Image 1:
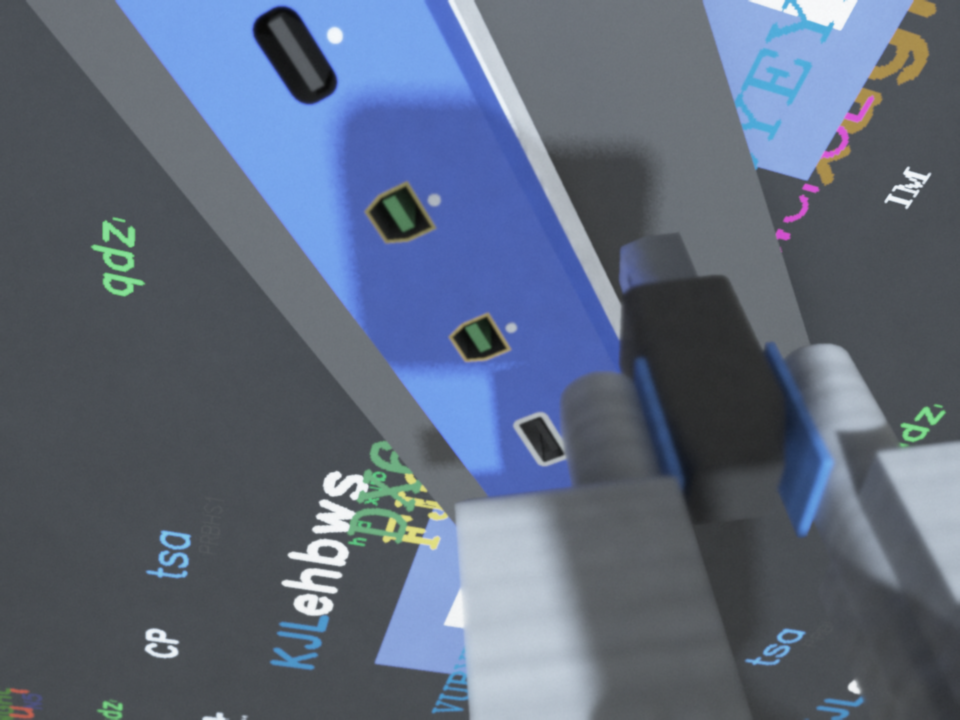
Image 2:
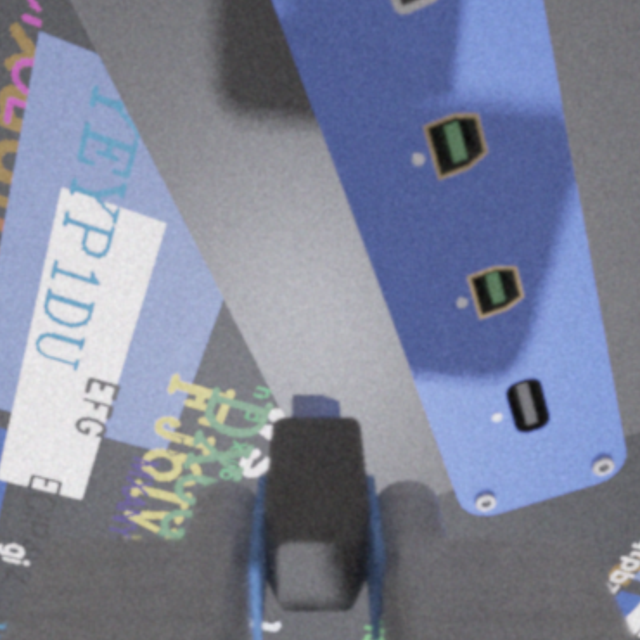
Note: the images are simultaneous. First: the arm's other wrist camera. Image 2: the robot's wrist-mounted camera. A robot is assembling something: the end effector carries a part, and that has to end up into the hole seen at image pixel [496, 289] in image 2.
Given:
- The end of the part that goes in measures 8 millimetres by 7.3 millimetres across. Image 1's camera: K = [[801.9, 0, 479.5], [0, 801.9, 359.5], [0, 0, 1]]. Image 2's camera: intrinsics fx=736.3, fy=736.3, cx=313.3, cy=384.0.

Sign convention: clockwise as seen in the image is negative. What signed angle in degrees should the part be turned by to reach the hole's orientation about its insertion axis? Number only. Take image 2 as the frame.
21
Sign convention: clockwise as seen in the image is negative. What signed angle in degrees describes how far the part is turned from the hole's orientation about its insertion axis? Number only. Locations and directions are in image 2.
-21
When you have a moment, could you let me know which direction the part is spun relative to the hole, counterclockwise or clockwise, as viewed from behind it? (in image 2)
Clockwise
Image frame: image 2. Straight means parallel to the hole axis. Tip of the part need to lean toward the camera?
Yes
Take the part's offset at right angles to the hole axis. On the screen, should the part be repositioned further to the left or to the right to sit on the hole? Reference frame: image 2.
It should be repositioned further to the right.
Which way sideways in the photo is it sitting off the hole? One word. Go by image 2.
left
